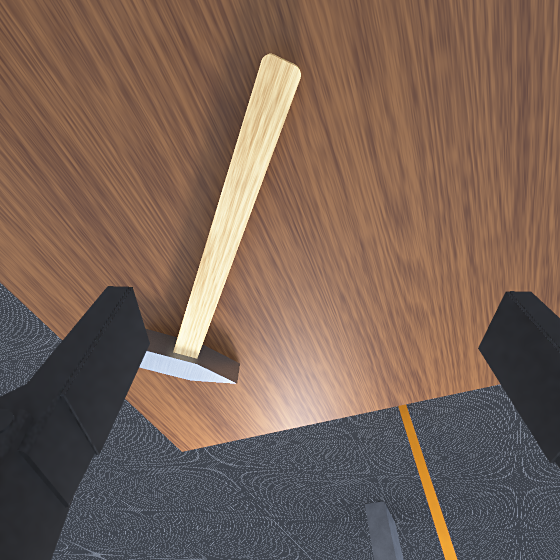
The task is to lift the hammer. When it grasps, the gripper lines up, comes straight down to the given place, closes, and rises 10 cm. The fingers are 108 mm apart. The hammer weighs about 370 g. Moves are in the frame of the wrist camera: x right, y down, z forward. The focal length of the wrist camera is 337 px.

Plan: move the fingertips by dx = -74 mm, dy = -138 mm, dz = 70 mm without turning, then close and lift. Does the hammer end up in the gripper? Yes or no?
No
